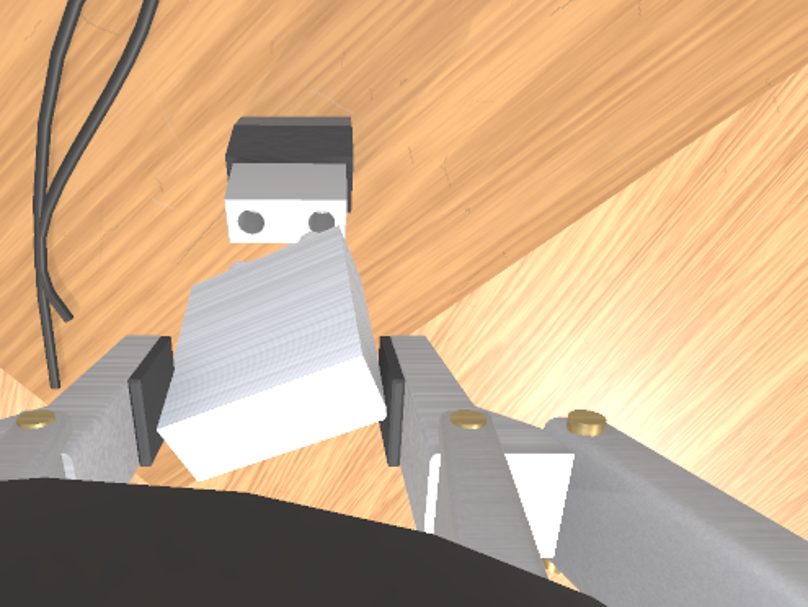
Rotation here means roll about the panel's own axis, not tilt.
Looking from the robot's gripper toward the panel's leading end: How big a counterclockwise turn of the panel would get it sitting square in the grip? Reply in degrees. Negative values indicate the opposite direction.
-23
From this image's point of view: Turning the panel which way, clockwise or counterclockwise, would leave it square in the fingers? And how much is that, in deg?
23° clockwise
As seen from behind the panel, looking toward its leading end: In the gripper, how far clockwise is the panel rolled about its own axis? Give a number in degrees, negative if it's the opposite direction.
-23
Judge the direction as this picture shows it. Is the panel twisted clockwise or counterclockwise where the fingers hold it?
Counterclockwise
